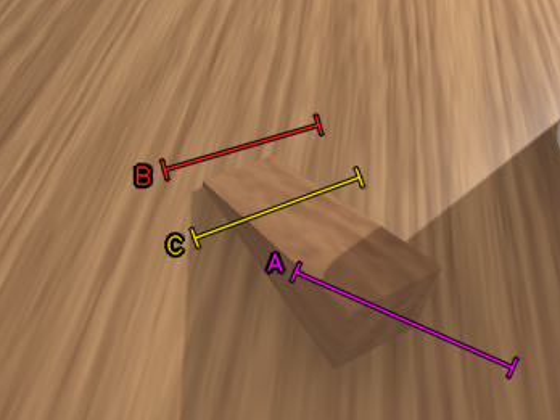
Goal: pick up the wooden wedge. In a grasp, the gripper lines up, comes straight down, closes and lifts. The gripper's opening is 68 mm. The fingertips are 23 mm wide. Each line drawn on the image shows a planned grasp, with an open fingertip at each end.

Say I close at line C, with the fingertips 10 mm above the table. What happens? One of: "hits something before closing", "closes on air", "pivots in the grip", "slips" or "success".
success
